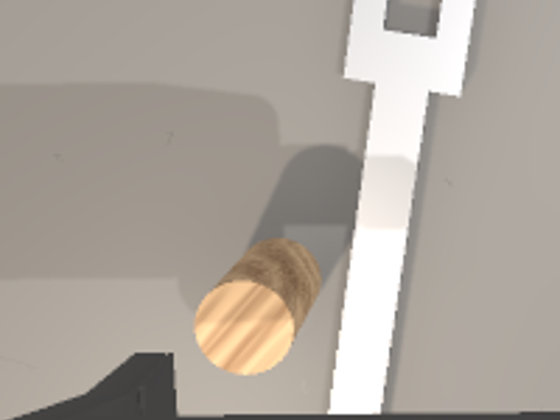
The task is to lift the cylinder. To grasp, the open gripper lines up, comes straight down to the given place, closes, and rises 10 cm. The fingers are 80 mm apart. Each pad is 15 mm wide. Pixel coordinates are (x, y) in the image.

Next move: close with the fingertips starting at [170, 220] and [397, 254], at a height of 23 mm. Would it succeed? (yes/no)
no
